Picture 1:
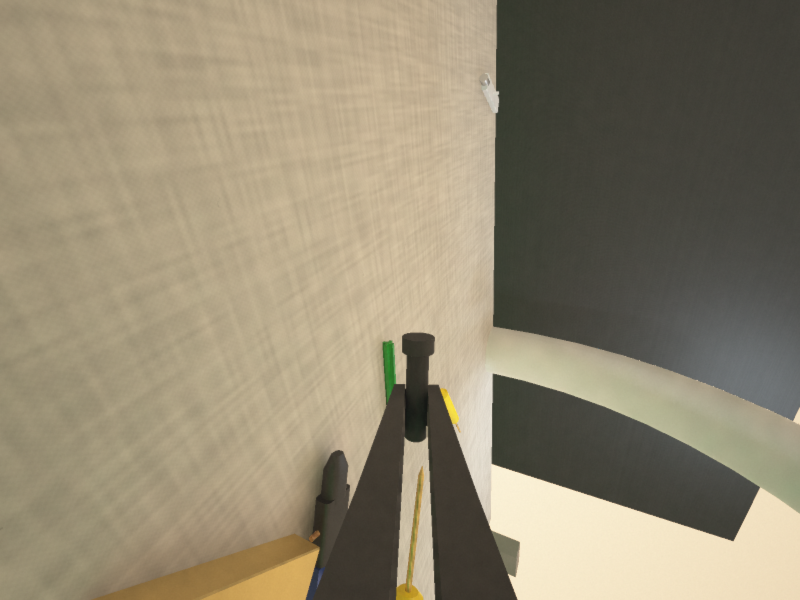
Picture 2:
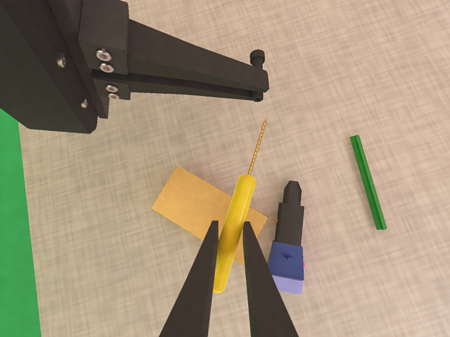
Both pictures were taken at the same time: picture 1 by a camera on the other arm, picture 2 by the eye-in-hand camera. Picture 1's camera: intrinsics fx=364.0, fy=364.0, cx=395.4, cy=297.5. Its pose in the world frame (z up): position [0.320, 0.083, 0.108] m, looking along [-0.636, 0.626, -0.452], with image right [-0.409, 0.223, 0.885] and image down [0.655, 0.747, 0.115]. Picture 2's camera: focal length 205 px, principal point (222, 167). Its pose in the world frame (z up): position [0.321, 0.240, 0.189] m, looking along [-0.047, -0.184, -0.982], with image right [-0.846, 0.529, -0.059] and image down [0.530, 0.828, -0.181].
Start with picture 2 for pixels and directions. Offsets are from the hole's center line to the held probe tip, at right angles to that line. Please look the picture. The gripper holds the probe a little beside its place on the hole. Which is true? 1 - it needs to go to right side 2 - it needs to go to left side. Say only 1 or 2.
2

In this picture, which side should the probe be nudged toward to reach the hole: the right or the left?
It should be nudged toward the left.

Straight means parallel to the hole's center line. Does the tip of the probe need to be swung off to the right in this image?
No.

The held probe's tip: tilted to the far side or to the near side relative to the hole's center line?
far side

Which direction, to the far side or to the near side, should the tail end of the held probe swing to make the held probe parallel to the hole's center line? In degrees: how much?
far side, 4 degrees
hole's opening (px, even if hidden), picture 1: (415, 437)
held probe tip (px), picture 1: (422, 466)
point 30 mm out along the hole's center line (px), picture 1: (412, 519)
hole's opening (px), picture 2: (257, 99)
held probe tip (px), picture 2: (266, 117)
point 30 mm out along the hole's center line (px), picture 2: (258, 143)
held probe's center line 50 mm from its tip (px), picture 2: (243, 193)
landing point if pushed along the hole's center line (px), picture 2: (266, 99)
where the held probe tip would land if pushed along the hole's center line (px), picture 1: (423, 430)
